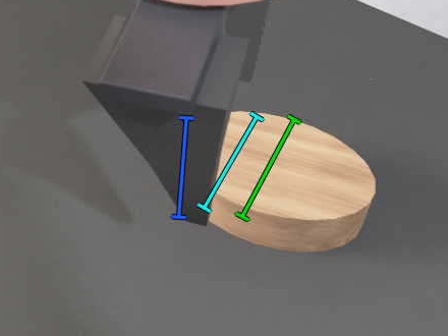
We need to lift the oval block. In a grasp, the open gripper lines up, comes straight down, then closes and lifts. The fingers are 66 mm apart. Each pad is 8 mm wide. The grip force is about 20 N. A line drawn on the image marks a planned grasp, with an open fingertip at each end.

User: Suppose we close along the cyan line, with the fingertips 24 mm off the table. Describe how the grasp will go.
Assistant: It's held firmly, and lifts cleanly.
